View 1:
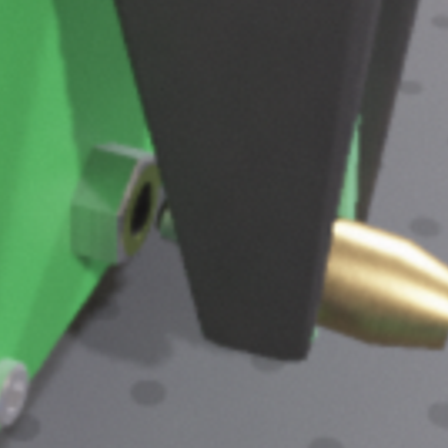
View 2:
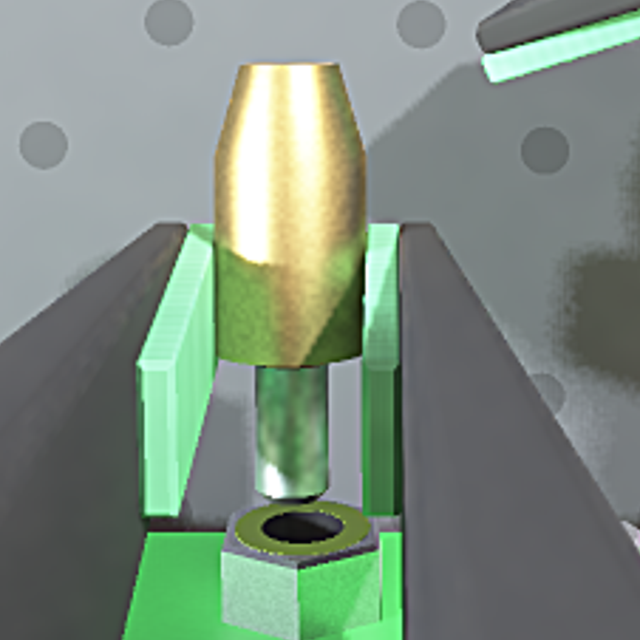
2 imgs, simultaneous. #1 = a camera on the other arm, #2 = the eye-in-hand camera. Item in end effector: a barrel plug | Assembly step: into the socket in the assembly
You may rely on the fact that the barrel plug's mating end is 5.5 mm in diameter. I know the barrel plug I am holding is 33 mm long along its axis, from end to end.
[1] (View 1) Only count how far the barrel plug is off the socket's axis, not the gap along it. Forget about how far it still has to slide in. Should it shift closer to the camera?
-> Yes

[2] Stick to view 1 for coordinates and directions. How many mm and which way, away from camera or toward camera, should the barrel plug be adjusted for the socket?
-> 0.6 mm toward the camera.

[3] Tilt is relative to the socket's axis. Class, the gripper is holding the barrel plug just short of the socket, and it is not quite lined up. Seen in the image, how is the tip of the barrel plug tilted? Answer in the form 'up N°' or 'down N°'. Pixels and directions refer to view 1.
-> up 4°

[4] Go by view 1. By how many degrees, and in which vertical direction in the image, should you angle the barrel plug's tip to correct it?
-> 4° down

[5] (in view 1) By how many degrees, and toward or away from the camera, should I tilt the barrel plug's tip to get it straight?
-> 4 degrees, away from the camera.

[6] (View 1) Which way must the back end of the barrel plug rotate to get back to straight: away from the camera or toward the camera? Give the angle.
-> Toward the camera, 4°
